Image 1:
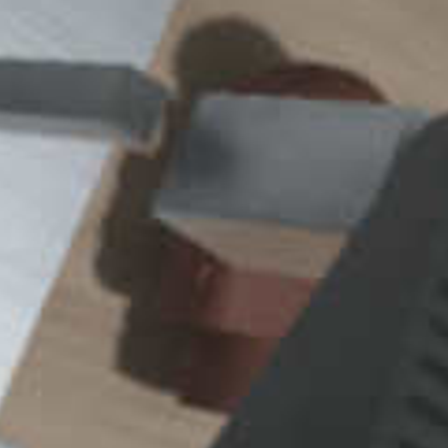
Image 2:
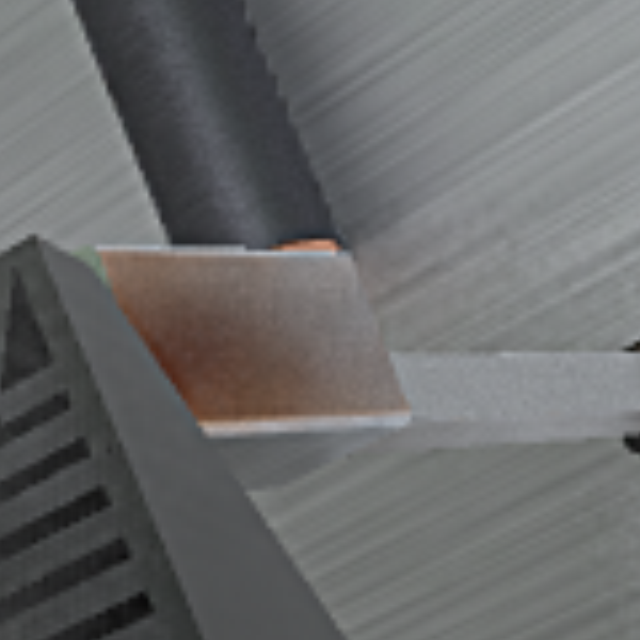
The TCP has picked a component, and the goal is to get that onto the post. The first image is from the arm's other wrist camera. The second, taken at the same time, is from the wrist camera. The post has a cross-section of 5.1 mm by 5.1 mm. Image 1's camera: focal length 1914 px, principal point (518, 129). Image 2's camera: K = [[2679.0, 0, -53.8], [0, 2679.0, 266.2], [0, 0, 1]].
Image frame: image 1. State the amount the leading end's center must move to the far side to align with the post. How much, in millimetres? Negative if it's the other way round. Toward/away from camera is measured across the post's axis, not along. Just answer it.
-8.6
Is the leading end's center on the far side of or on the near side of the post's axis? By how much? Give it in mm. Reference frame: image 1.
8.6 mm to the far side
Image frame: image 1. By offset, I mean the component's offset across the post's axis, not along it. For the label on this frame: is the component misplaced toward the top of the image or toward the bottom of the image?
Bottom
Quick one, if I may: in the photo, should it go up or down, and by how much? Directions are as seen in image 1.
Up, 5.5 mm
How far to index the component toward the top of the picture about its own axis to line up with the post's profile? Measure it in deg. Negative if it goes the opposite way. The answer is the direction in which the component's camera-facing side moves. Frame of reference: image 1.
-5
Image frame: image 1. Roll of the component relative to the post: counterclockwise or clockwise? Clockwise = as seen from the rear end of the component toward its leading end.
Clockwise
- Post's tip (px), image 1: (141, 105)
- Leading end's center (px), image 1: (220, 181)
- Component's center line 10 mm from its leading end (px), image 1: (304, 189)
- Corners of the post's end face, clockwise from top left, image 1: (130, 68), (171, 91), (151, 142), (110, 119)
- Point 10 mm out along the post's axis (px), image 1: (225, 111)
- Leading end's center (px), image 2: (311, 371)
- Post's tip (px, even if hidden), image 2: (179, 413)
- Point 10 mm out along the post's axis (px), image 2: (77, 418)
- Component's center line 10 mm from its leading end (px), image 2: (210, 374)
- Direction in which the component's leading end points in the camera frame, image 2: [0.67, 0.01, 0.74]
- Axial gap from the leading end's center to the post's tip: 0.2 mm
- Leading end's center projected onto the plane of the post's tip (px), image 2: (313, 371)
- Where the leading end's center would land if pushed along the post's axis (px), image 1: (219, 181)
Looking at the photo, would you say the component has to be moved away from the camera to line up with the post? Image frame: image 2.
Yes
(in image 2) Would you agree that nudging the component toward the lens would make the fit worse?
Yes
